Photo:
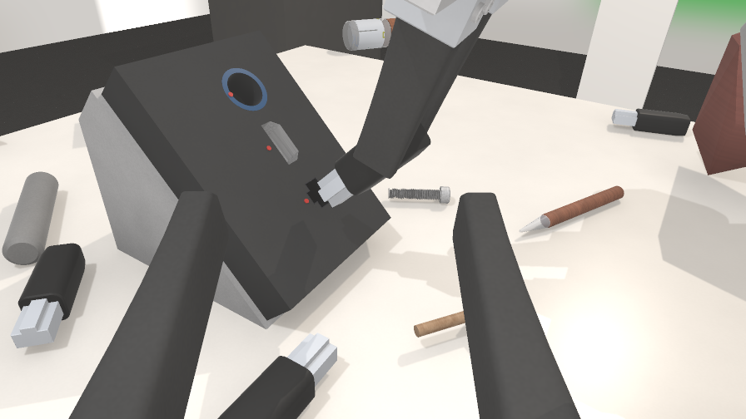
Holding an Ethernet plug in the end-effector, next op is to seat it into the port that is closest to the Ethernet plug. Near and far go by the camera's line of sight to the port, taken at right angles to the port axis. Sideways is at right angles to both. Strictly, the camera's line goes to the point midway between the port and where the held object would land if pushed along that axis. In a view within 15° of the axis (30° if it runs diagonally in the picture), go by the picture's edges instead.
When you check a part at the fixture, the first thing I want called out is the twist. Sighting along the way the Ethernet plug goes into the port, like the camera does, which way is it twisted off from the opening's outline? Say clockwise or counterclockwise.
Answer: clockwise
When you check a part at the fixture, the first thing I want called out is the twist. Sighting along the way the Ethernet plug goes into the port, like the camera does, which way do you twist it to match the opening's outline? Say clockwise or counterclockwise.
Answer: counterclockwise
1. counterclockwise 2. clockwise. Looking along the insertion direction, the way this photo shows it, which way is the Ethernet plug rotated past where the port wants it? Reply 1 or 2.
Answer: 2
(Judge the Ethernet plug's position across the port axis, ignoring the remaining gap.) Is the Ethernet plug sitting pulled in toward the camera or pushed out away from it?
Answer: Pulled in toward the camera, 4.9 mm.
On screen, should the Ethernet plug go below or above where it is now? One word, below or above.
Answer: above
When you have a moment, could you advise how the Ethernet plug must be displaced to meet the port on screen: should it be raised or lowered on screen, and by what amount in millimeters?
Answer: Raised, 2.8 mm
